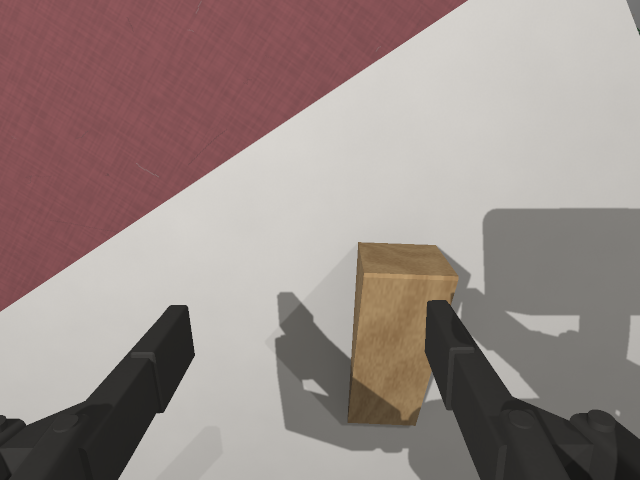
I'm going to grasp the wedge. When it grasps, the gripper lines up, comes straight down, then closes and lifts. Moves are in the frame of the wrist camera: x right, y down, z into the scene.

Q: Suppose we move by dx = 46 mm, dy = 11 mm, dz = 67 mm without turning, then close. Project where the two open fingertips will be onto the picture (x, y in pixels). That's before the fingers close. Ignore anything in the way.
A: (326, 324) and (485, 321)

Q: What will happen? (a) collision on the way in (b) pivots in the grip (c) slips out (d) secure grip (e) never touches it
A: d
